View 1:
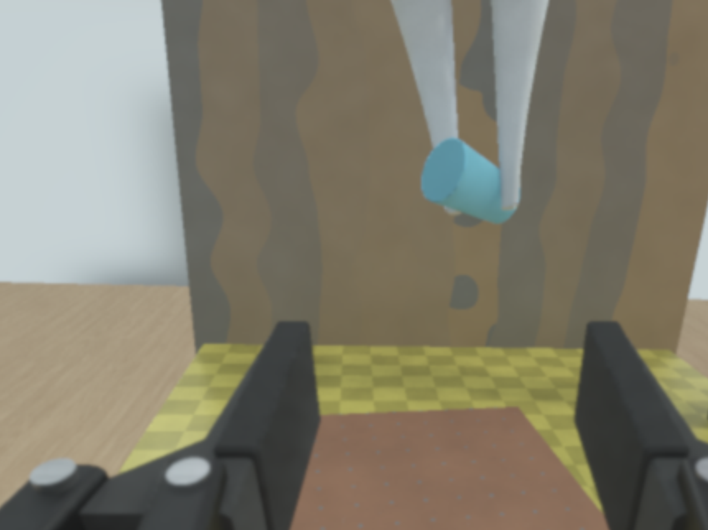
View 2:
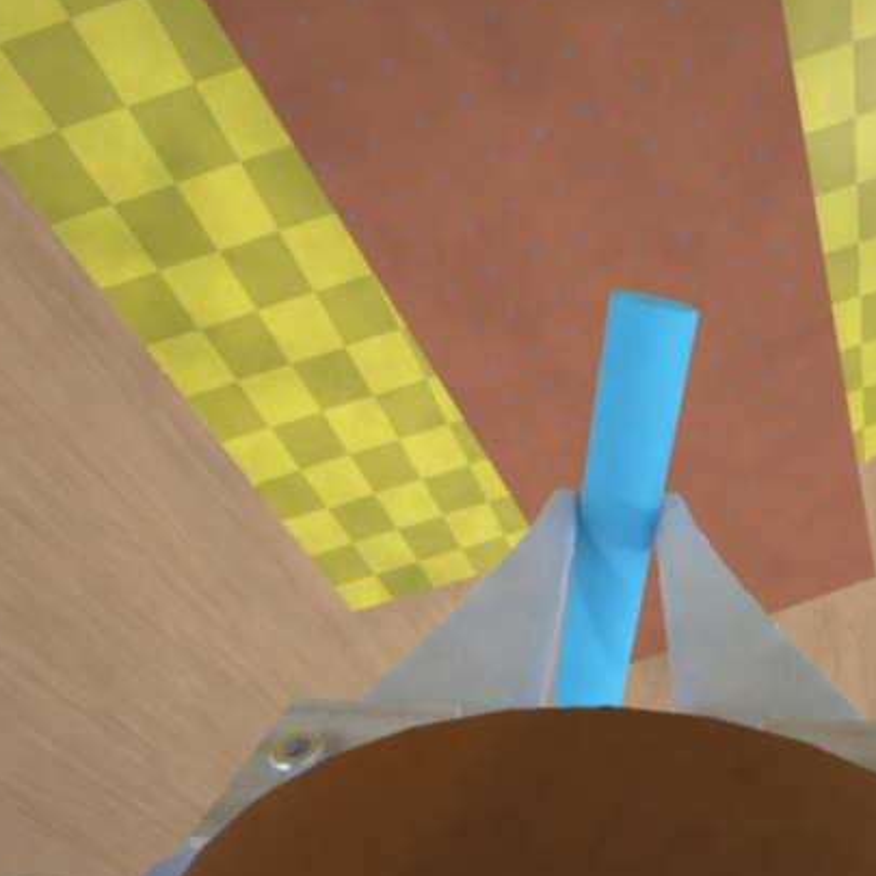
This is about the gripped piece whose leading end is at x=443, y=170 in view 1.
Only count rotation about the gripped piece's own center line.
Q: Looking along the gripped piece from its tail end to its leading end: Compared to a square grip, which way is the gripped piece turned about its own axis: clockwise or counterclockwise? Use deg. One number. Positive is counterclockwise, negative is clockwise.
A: +31

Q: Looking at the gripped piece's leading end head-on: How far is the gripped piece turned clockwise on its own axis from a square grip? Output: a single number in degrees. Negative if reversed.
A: +31

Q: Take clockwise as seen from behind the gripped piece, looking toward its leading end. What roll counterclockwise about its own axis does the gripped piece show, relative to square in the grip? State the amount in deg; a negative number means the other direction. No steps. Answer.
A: +31

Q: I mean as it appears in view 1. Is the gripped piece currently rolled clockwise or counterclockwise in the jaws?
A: Clockwise
